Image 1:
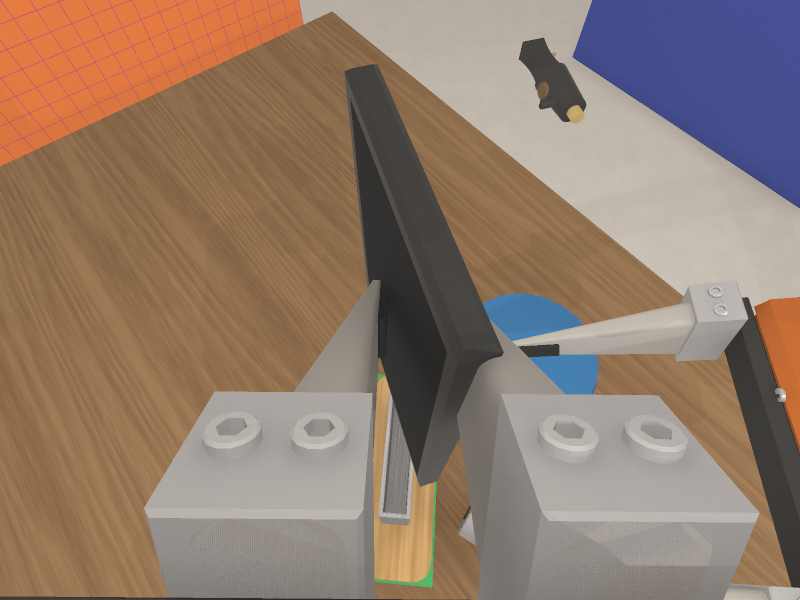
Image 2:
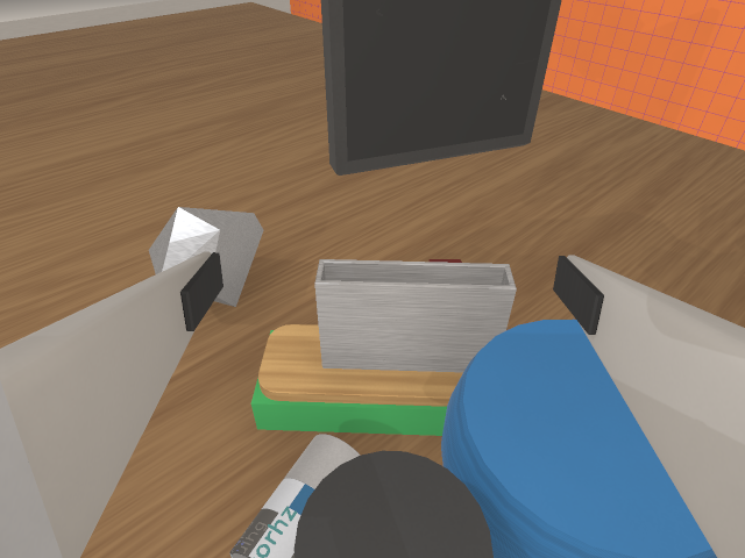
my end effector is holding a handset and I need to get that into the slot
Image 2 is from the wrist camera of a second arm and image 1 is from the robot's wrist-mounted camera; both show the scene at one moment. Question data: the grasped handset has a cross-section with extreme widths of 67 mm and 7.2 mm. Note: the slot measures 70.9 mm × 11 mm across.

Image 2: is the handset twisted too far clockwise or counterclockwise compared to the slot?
counterclockwise
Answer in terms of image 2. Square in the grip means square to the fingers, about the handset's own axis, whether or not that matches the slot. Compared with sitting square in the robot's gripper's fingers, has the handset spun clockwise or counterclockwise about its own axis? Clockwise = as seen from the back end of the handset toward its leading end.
counterclockwise
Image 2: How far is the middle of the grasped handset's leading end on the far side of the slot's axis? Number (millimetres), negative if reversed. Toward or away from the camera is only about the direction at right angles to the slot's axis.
0.0
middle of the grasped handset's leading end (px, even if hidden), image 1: [402, 403]
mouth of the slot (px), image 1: [400, 437]
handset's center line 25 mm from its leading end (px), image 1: [403, 384]
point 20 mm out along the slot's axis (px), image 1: [400, 427]
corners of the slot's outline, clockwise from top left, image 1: [395, 370], [416, 371], [406, 514], [382, 511]
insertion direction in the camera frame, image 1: [0.00, 0.46, 0.89]
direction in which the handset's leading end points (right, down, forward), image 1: [0.00, 0.46, 0.89]
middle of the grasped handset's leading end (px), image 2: [433, 157]
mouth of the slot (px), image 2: [414, 272]
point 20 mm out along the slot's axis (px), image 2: [417, 229]
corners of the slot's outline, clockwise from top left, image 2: [324, 261], [505, 266], [510, 284], [320, 279]
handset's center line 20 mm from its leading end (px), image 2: [439, 94]
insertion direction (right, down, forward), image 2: [-0.01, 0.77, 0.64]
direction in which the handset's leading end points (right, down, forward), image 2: [-0.01, 0.77, 0.64]
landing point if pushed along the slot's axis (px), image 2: [423, 273]
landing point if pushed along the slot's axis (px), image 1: [401, 430]
